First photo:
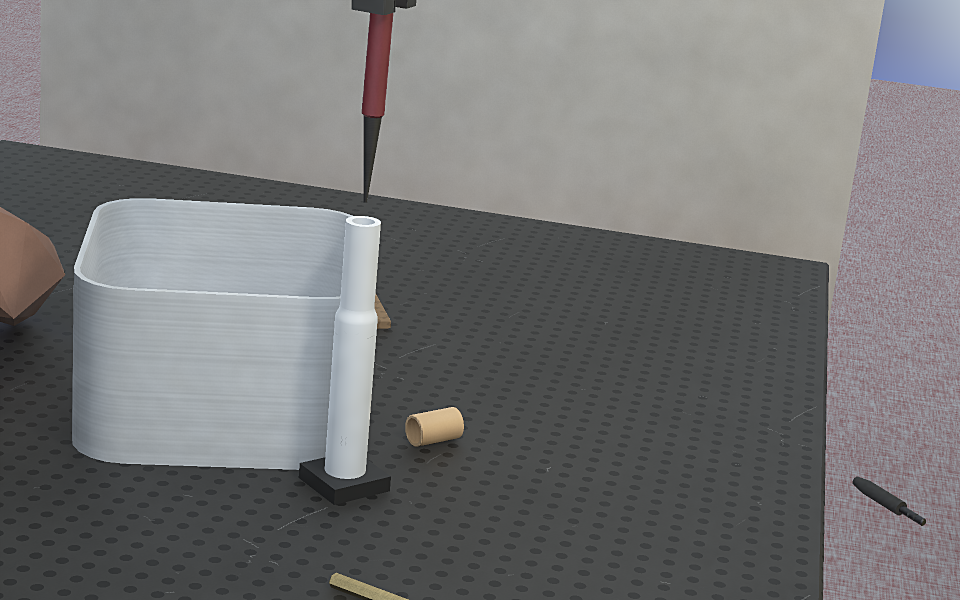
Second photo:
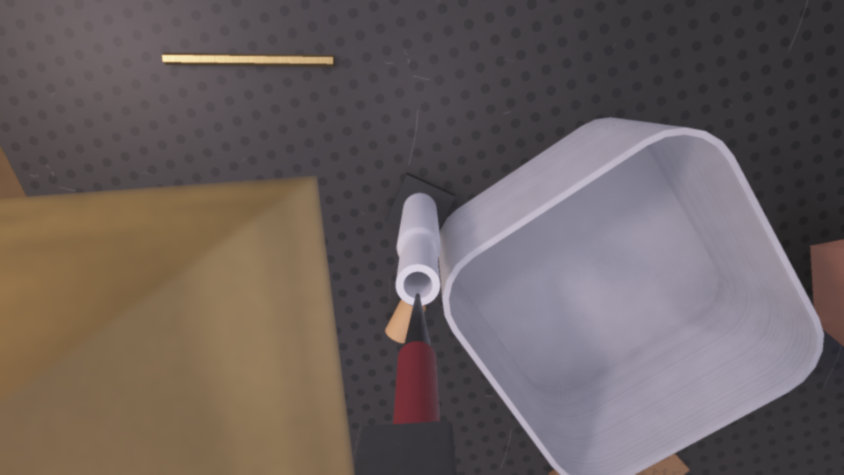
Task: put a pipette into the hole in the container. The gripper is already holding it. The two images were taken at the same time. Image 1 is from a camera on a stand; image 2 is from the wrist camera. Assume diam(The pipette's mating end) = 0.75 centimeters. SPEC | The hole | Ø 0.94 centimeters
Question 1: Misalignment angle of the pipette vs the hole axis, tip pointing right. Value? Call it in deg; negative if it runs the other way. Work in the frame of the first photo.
-1

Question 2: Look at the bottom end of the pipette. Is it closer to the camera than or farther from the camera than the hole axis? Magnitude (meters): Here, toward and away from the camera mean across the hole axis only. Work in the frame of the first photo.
Farther, 0.0003 m

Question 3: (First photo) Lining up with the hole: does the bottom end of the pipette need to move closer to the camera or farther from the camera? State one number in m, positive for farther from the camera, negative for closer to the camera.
-0.0003

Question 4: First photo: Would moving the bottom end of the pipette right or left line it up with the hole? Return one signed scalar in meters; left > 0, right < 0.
+0.0001

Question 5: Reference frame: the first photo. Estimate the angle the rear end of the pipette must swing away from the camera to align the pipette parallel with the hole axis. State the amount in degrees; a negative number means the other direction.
-2

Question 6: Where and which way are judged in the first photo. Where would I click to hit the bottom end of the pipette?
(365, 202)

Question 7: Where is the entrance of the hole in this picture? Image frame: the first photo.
(363, 221)

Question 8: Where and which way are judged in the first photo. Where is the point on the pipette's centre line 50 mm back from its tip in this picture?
(375, 79)

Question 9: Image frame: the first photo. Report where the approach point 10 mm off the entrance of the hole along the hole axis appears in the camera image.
(365, 197)

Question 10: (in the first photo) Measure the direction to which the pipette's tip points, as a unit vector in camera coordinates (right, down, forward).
[-0.11, 0.95, 0.30]

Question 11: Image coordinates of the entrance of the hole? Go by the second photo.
(417, 285)

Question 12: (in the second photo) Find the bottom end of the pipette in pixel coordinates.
(417, 295)

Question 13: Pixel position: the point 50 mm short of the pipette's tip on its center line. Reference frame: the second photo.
(416, 392)

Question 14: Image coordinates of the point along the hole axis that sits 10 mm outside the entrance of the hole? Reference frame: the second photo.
(417, 297)

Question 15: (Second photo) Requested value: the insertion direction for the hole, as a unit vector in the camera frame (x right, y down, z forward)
[0.00, -0.27, 0.96]

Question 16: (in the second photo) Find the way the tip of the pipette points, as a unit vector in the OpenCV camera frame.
[0.00, -0.31, 0.95]

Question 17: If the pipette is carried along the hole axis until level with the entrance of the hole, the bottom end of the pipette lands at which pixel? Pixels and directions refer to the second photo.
(417, 286)

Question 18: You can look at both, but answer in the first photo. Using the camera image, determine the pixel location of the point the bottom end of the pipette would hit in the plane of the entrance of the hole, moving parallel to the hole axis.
(363, 221)
